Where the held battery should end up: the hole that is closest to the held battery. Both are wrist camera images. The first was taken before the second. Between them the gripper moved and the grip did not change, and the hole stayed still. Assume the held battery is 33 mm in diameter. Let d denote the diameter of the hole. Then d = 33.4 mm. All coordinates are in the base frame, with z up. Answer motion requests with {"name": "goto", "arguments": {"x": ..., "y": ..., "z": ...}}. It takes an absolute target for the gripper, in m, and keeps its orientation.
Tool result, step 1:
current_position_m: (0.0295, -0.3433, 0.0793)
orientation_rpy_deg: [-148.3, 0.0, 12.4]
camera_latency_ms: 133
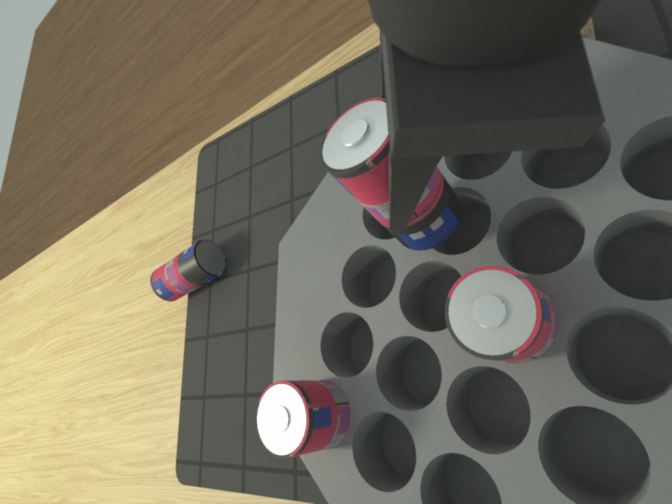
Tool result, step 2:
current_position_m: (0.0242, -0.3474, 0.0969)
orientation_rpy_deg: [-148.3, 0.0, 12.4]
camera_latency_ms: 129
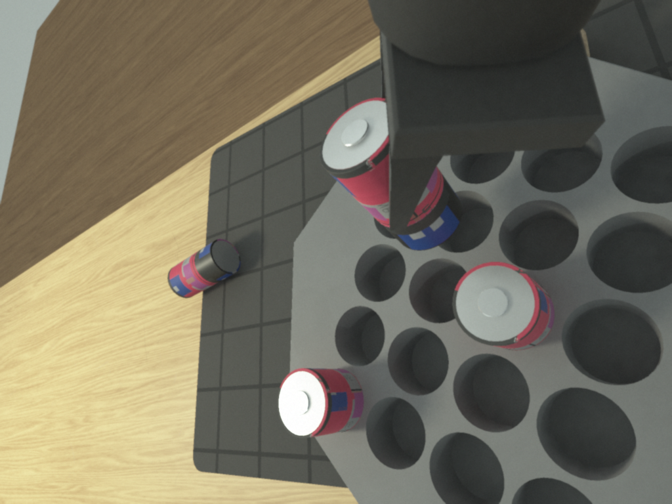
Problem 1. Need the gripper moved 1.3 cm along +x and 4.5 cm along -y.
{"name": "goto", "arguments": {"x": 0.0372, "y": -0.3924, "z": 0.0969}}
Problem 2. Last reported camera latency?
129 ms
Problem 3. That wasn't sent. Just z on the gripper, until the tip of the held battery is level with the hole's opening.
{"name": "goto", "arguments": {"x": 0.0242, "y": -0.3474, "z": 0.0672}}
